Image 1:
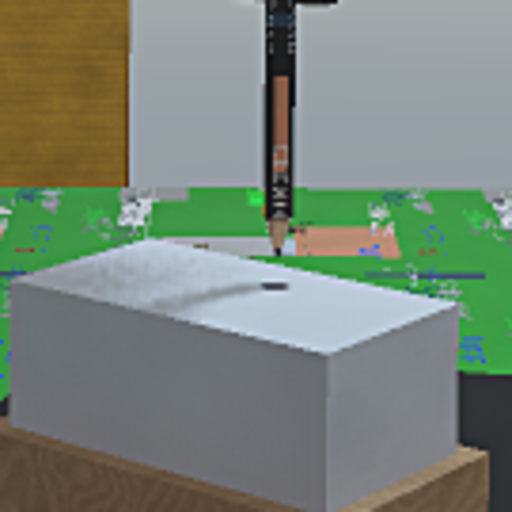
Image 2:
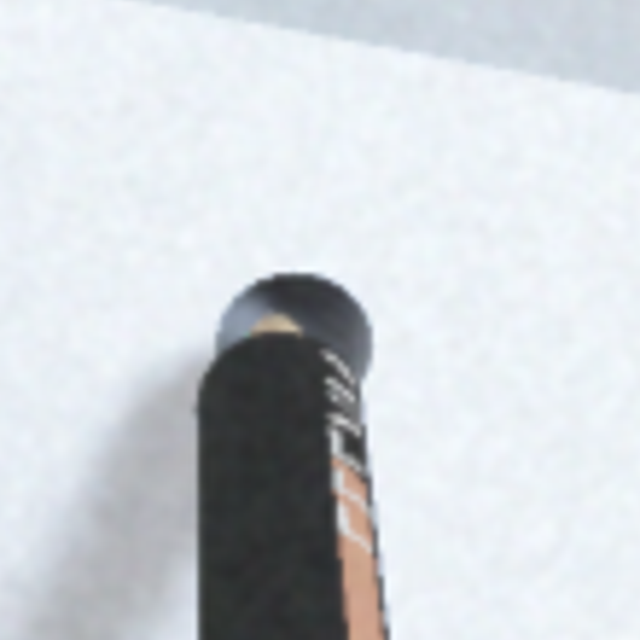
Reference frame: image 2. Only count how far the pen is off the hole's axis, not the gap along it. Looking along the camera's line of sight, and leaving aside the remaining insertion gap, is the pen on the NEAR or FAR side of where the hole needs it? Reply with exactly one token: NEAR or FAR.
NEAR

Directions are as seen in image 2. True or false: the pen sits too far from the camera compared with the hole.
False

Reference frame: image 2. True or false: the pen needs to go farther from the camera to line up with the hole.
True

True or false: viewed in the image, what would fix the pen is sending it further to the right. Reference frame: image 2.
True

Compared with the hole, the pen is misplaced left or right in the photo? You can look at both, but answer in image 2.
Left

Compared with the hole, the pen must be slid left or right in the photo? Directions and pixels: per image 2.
Right
